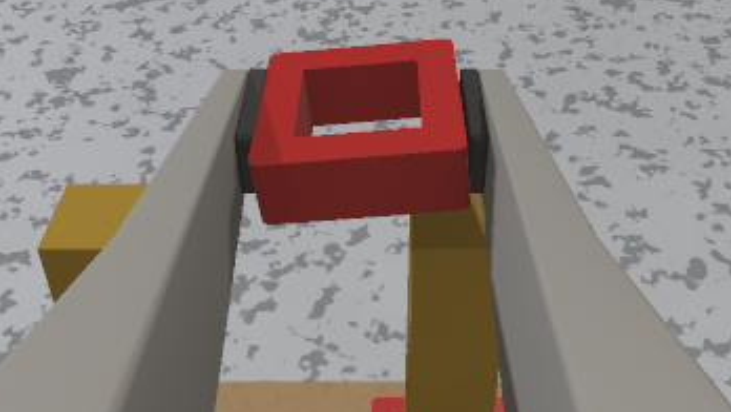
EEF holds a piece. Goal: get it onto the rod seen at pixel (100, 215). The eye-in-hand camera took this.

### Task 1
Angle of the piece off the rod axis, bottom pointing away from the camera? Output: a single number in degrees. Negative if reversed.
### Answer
-2
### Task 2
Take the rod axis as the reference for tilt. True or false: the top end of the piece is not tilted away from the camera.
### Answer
False
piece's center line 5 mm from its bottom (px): (362, 123)
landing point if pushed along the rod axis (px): (367, 214)
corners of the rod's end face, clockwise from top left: (67, 184), (159, 184), (138, 249), (37, 249)
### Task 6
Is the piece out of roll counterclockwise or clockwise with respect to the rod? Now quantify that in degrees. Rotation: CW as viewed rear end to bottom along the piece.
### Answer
0°
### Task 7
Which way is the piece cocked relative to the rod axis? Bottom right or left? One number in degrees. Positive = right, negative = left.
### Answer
6
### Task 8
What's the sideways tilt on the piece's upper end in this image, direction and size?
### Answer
Left, 6°
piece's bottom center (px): (366, 155)
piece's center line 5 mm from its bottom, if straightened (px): (366, 123)
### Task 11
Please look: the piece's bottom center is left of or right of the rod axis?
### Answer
right
